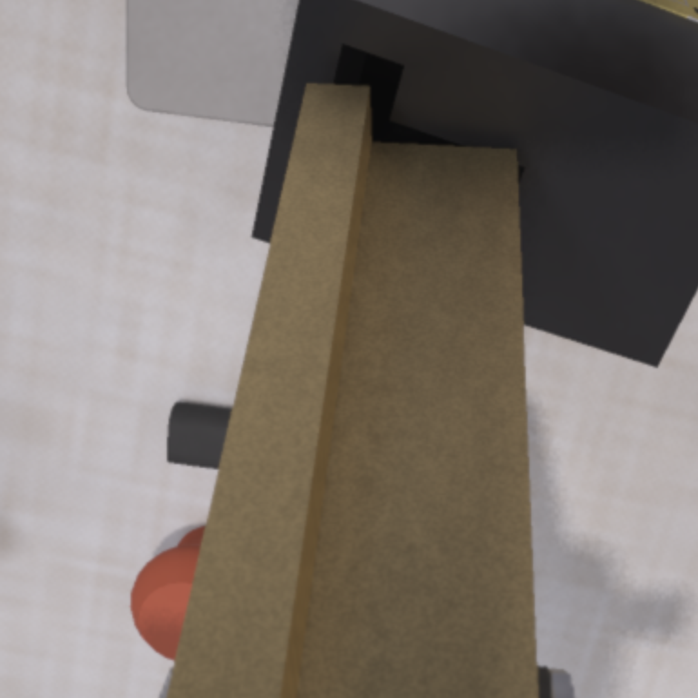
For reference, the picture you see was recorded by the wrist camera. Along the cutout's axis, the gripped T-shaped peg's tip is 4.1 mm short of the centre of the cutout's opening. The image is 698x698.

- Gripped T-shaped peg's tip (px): (414, 181)
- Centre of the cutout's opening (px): (417, 171)
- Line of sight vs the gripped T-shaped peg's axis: 32°
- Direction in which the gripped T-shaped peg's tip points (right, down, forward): [-0.03, -0.72, 0.70]
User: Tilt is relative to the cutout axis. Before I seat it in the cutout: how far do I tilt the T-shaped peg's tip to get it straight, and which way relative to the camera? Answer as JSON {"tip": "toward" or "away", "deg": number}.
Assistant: {"tip": "away", "deg": 4}
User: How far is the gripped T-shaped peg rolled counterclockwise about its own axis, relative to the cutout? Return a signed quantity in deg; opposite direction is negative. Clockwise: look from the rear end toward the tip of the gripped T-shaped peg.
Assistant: 15
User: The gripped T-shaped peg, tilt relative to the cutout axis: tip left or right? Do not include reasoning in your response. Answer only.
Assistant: Left
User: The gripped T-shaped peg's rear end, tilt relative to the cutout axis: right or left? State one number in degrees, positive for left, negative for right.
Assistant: -7
